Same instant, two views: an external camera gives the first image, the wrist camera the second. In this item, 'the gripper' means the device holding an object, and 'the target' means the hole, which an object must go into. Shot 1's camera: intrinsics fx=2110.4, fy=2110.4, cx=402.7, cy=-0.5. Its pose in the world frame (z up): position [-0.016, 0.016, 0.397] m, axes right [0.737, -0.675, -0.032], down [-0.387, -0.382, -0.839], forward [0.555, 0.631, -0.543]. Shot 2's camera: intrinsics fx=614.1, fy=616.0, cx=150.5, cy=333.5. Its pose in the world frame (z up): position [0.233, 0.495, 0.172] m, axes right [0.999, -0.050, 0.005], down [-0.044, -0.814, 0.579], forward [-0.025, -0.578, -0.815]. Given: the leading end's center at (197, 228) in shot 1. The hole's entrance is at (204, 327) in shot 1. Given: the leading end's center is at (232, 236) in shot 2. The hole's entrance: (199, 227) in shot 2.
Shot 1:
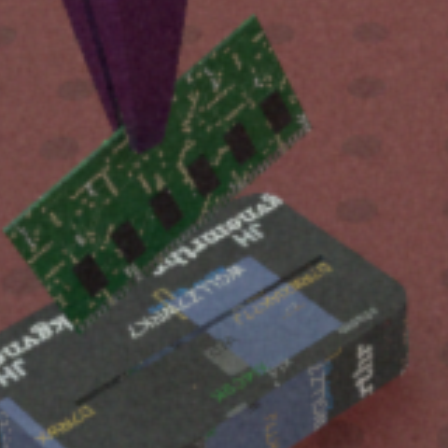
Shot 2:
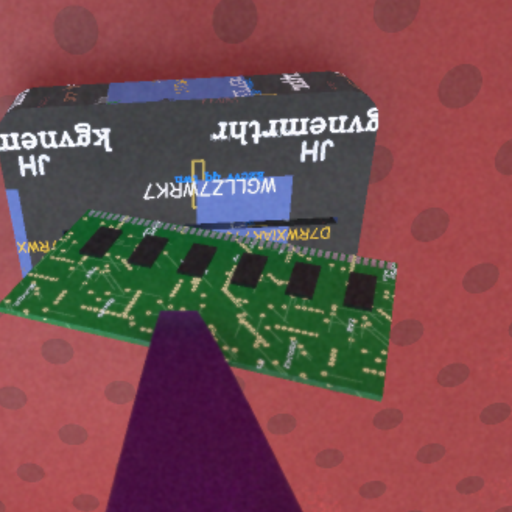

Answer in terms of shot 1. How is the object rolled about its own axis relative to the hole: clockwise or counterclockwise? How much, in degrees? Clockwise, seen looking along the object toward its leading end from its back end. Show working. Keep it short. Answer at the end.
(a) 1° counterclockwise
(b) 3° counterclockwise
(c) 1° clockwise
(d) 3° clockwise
Across its leading end, its midline runs from (84, 329) to (305, 132)
Matched to the hole, that would run from (89, 333) to (300, 128)
So it's rolled about 3° clockwise
=> d

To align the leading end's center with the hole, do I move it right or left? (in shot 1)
Left

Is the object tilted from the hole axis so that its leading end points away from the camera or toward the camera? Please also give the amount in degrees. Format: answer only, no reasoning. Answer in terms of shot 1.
14° away

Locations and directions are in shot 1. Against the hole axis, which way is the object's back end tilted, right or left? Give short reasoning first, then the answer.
Leading end at (197, 228)
30 mm back along its center line: (161, 169)
If it were straight, that would be at (188, 145)
The difference has a component of 29.3 px left
At about 3.6 px/mm, that's 29.3 / 3.6 = 8.1 mm
Its back end leans asin(8.1 / 30) = 16° that way, so its leading end points right
=> Left

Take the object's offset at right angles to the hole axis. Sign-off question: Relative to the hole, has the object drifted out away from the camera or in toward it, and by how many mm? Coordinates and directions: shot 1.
Out away from the camera, 12.2 mm

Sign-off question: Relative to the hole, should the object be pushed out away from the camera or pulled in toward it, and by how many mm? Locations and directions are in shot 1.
In toward the camera, 12.2 mm

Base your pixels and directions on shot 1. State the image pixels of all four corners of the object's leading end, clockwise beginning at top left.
(83, 327), (304, 130), (307, 133), (86, 330)

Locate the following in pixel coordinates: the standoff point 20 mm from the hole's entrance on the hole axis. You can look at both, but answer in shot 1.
(199, 274)

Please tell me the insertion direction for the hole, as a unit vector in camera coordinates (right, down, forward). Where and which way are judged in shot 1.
[0.03, 0.84, 0.54]

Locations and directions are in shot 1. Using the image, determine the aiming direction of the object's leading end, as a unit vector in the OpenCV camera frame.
[0.26, 0.63, 0.73]

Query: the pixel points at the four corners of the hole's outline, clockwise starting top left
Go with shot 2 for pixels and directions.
(66, 230), (333, 217), (332, 224), (67, 236)

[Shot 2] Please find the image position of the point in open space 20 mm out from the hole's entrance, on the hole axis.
(203, 255)

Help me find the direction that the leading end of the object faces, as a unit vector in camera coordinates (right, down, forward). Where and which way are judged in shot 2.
[0.35, -0.59, 0.73]

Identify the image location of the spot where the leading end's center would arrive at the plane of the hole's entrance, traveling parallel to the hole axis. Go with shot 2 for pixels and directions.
(222, 198)

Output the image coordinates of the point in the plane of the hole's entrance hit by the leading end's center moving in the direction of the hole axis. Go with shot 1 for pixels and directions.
(205, 299)

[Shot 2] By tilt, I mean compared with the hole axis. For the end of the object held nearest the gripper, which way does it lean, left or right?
left
